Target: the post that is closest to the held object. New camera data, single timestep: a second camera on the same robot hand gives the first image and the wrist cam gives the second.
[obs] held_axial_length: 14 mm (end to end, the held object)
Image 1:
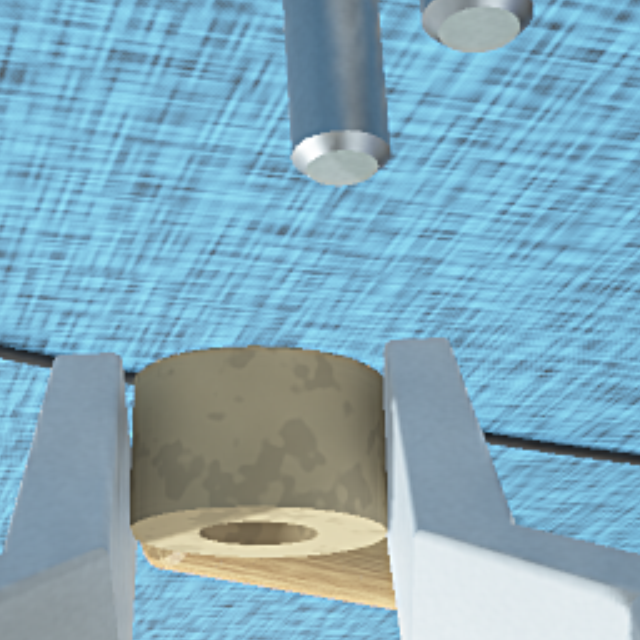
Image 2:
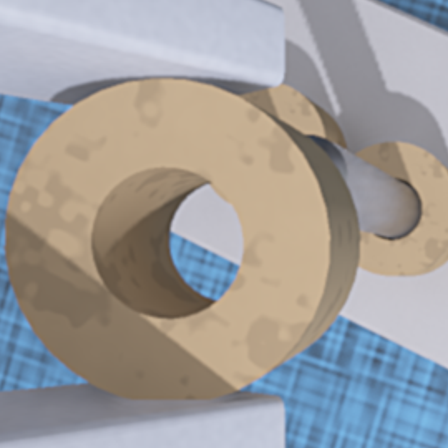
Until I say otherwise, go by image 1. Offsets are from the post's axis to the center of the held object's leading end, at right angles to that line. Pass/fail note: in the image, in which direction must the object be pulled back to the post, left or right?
Right
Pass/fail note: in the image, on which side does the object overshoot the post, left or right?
Left
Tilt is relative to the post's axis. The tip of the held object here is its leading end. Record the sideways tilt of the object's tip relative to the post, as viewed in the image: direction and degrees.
Right, 4°
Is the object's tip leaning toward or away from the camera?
It's leaning toward the camera.
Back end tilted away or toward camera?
away
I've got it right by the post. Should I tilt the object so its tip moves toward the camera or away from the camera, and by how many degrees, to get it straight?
Tip away from the camera, 6°
